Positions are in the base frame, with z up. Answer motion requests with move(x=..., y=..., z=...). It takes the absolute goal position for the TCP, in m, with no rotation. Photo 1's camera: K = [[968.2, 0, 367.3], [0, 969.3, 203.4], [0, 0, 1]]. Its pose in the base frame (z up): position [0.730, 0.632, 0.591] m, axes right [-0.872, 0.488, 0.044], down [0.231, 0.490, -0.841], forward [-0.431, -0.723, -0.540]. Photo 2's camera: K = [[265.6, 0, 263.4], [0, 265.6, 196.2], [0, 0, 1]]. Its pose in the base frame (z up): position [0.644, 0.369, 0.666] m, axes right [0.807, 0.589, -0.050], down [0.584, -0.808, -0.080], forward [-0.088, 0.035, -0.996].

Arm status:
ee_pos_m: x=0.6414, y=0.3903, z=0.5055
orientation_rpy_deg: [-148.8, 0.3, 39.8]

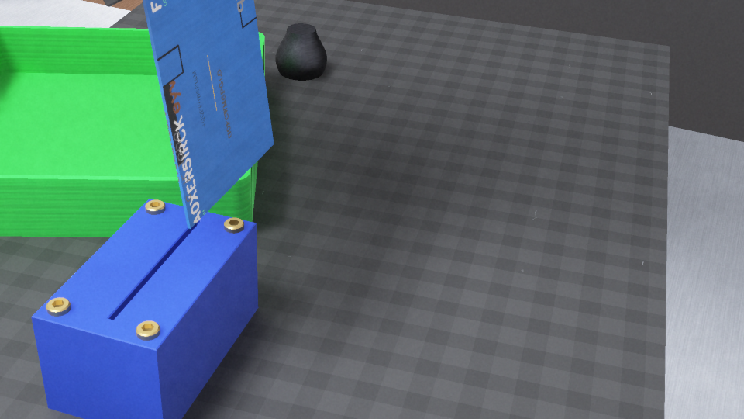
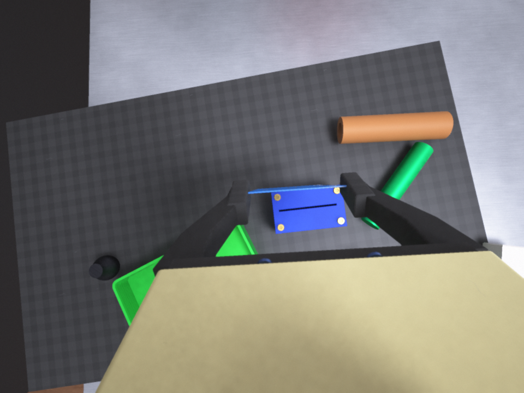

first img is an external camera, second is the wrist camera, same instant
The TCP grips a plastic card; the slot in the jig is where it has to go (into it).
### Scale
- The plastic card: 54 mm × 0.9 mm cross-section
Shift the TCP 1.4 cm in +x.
move(x=0.6554, y=0.3903, z=0.5055)
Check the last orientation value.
[-148.8, 0.3, 39.8]
